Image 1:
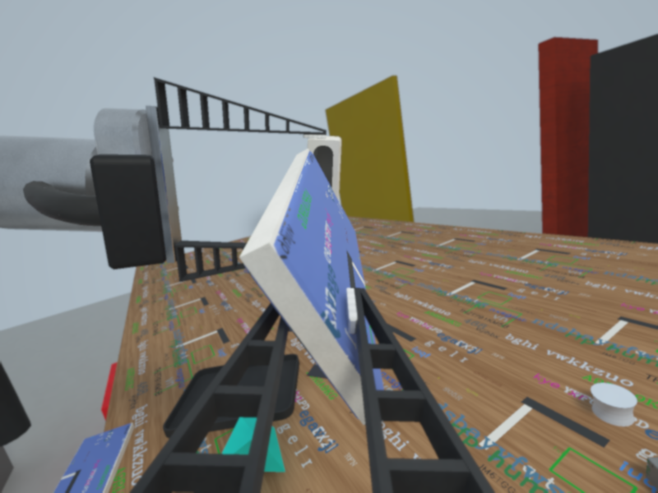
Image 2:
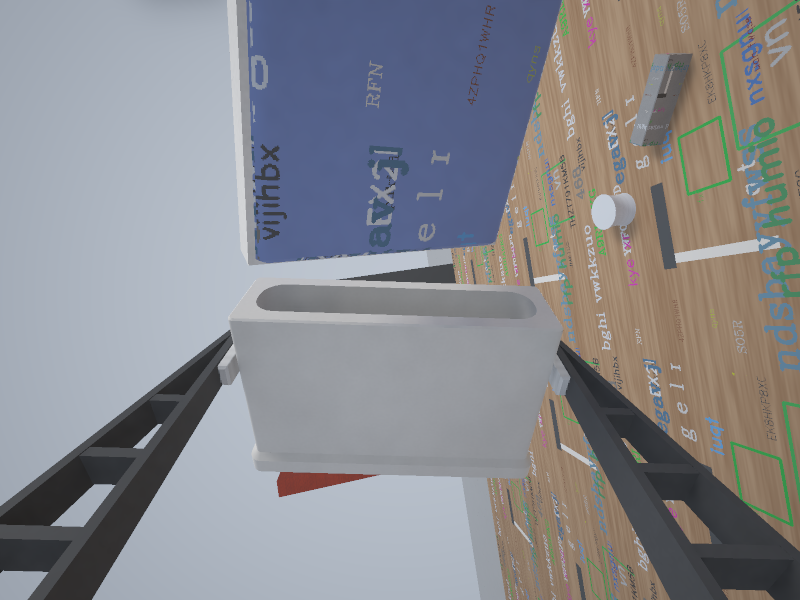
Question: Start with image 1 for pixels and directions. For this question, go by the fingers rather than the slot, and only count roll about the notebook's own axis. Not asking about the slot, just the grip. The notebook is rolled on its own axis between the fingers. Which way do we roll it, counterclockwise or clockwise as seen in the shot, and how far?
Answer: Clockwise, 30.2°
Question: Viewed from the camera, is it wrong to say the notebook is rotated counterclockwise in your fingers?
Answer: No
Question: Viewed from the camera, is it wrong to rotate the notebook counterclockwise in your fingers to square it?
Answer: Yes
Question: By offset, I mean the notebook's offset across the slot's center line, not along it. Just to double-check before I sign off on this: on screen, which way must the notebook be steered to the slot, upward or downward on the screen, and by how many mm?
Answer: Downward, 2.3 mm
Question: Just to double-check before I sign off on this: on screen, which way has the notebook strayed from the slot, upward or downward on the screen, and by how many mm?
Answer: Upward, 2.3 mm
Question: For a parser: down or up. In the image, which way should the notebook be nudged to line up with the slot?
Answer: down
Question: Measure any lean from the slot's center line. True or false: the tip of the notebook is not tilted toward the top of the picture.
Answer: False
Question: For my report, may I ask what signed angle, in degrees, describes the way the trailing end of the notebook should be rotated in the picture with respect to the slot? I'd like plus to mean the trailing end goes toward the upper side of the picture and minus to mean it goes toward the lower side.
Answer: +6.4°
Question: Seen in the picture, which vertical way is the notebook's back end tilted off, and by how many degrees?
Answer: Down, 6.4°
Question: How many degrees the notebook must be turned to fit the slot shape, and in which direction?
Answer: 30.2° clockwise
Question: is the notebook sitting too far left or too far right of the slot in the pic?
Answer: too far right
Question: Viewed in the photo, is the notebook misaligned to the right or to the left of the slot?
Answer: Right
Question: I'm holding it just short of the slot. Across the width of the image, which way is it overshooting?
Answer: To the right.
